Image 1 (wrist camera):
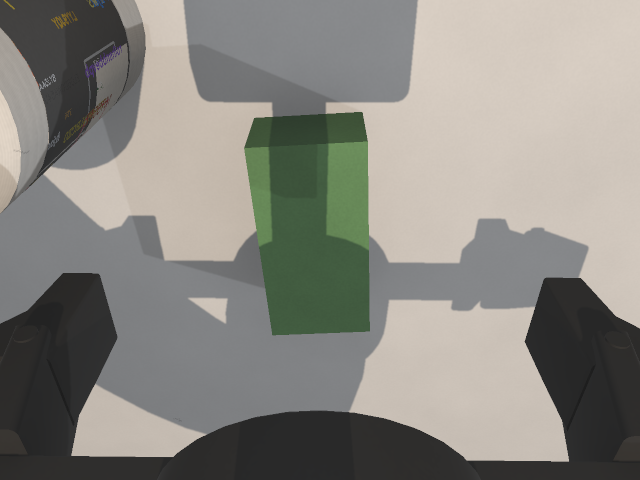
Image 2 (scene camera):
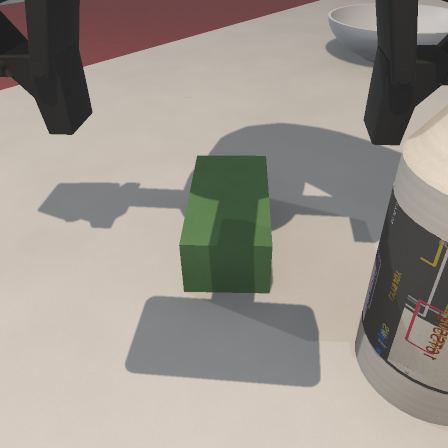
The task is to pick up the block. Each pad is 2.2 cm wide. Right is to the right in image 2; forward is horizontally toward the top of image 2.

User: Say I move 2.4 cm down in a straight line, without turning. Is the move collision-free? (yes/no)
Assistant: yes
